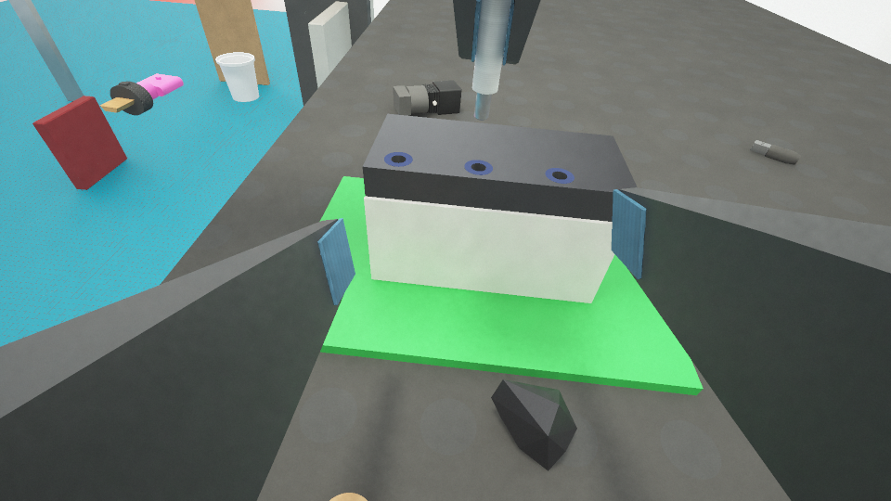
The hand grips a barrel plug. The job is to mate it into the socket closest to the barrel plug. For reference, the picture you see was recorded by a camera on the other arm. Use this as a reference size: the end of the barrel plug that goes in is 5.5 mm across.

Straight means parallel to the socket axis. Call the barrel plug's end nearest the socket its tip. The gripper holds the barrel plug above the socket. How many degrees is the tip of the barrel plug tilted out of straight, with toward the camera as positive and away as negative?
-2.3°
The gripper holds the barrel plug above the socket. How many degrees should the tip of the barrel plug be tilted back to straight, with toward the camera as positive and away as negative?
+2.3°
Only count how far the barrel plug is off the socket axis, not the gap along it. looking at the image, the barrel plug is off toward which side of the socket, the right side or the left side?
the left side
